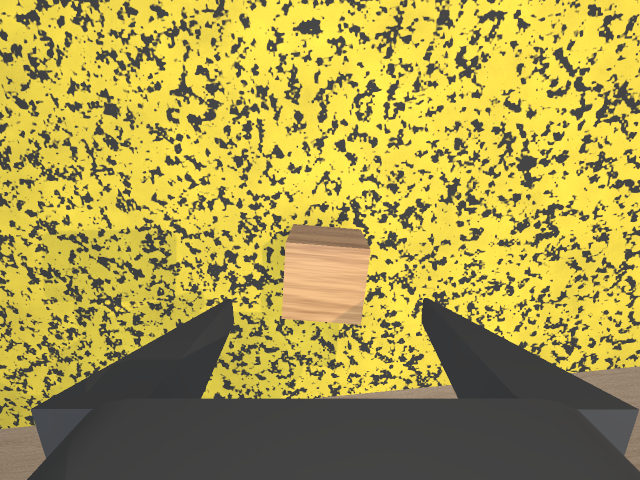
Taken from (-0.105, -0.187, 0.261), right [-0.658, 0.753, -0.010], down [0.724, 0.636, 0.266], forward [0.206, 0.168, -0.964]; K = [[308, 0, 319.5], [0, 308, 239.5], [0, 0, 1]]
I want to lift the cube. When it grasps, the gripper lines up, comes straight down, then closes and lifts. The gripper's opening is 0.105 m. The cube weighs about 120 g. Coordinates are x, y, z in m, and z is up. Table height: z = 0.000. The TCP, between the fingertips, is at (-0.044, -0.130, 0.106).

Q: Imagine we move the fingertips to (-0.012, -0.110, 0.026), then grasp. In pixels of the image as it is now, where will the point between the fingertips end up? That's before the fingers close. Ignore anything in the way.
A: (318, 304)

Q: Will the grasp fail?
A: No.
